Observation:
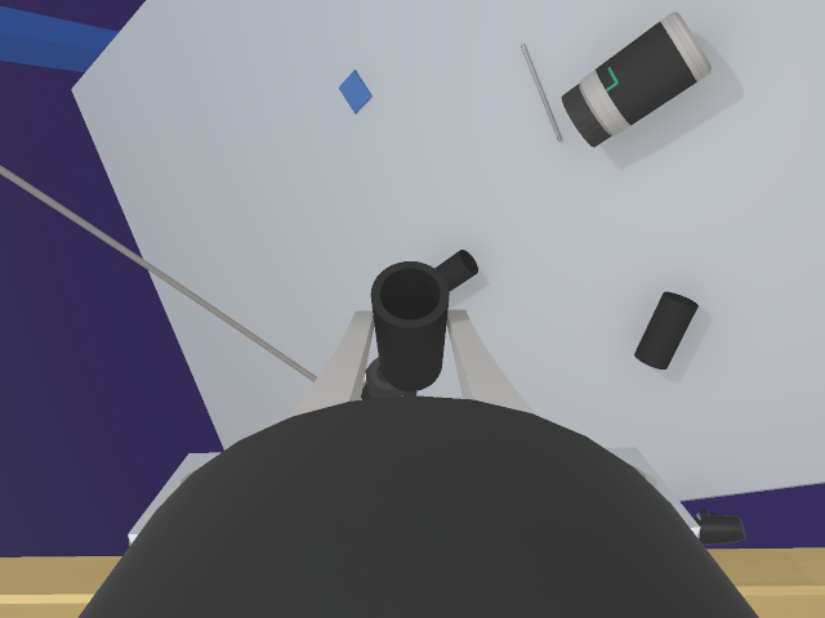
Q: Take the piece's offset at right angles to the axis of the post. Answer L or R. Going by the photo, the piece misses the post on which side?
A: R

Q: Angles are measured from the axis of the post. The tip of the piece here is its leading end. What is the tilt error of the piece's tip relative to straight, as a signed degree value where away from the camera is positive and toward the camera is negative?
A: -5.8°

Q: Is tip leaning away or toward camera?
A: toward

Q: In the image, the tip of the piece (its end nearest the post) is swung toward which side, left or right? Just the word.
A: right

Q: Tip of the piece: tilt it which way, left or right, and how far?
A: 1.9° to the left
